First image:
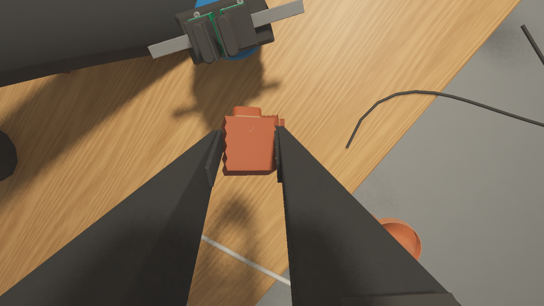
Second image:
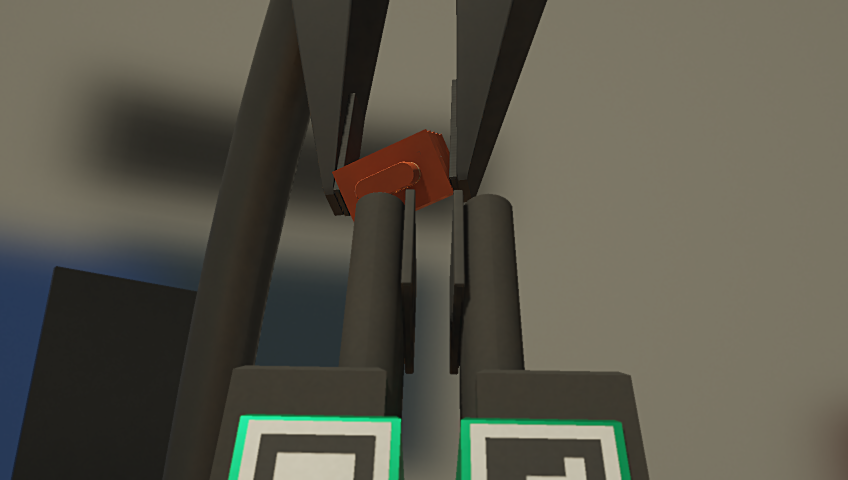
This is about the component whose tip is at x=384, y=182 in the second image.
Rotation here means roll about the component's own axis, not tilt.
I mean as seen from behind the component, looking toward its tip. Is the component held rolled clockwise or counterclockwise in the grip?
Clockwise
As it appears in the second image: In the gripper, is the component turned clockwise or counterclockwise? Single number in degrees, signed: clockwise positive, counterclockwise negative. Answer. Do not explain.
-17
